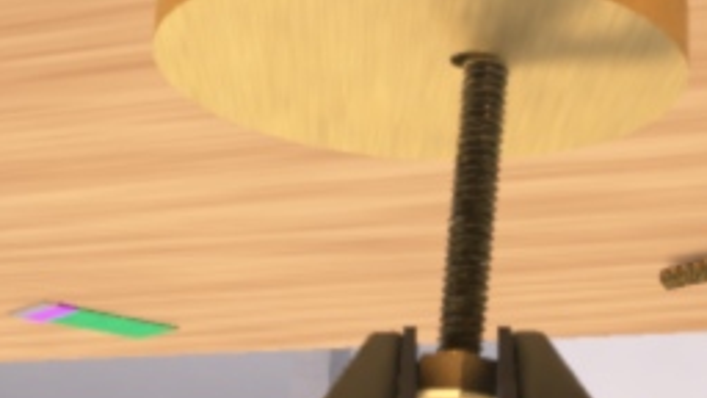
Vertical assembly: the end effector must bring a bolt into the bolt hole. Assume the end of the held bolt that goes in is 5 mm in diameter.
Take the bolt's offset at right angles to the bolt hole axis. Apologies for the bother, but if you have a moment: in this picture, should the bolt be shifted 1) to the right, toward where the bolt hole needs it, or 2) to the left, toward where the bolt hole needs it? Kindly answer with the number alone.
2
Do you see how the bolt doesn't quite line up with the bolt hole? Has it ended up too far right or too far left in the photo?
It's ended up too far right.
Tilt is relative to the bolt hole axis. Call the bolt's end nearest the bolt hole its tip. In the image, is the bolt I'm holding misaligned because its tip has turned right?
Yes
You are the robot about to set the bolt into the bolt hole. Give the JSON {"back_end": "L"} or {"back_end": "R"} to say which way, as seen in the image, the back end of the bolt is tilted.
{"back_end": "L"}
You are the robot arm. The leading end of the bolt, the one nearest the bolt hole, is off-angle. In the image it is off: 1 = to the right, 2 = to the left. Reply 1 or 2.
1
